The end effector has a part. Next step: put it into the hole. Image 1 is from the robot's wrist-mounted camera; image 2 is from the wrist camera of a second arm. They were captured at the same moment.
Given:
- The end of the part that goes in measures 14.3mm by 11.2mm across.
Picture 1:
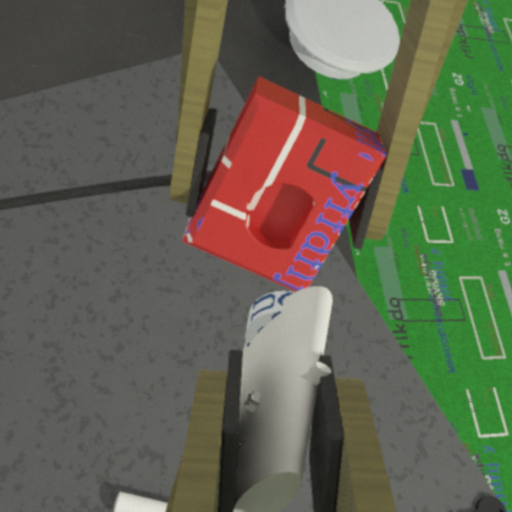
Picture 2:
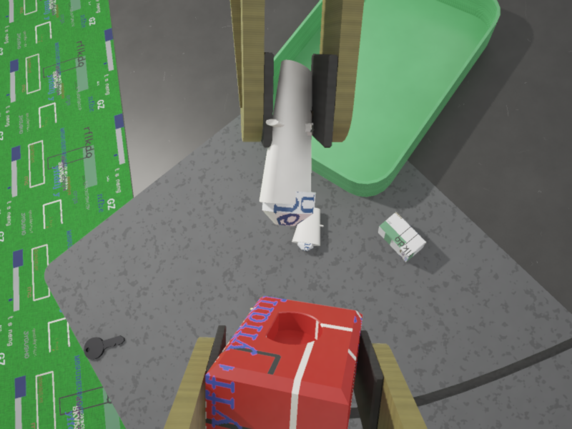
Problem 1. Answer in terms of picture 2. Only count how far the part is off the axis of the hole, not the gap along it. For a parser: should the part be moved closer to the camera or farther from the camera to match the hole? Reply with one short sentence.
It should be moved closer to the camera.
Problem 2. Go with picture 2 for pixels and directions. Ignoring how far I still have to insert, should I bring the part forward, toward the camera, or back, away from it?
I should bring it forward.
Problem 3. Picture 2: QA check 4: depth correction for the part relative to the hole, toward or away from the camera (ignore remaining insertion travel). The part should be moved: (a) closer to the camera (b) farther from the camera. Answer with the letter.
a
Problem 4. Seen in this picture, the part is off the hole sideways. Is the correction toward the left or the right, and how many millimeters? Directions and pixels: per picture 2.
Toward the right, 3.1 mm
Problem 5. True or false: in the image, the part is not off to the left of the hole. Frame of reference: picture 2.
False
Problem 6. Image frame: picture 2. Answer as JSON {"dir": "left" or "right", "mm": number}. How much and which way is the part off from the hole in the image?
{"dir": "left", "mm": 3.1}
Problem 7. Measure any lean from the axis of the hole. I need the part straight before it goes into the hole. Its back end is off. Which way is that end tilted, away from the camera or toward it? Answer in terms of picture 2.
Away from the camera.
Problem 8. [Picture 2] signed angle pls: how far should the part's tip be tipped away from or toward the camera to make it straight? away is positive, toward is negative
+11°
